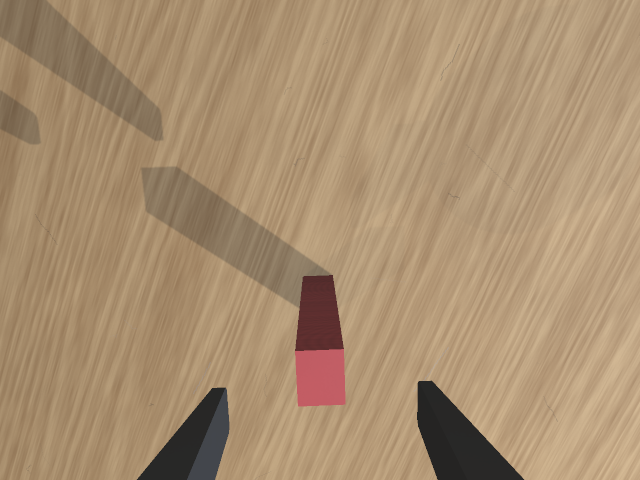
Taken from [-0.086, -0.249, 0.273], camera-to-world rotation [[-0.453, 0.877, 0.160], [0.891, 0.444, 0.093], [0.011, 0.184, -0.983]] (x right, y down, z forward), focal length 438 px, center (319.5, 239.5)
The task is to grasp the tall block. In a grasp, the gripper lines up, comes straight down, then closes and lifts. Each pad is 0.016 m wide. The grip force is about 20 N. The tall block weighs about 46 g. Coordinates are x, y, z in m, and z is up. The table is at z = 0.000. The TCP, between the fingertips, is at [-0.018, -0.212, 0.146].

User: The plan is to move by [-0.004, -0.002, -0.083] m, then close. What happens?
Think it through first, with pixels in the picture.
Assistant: Open fingertips: [260, 307] and [380, 303]
Their height above the table: 0.063 m
Way in: clear.
The fingers overlap it by 0.048 m from their tips.
Width at the pads: 0.018 m
Once gripped, the pads press on it head-on.
Weight: about 46 g
Center of mass: [319, 325], 0.011 m horizontally from the middle of where it's gripped
The pads can hold that.
Answer: It's held firmly, and lifts cleanly.
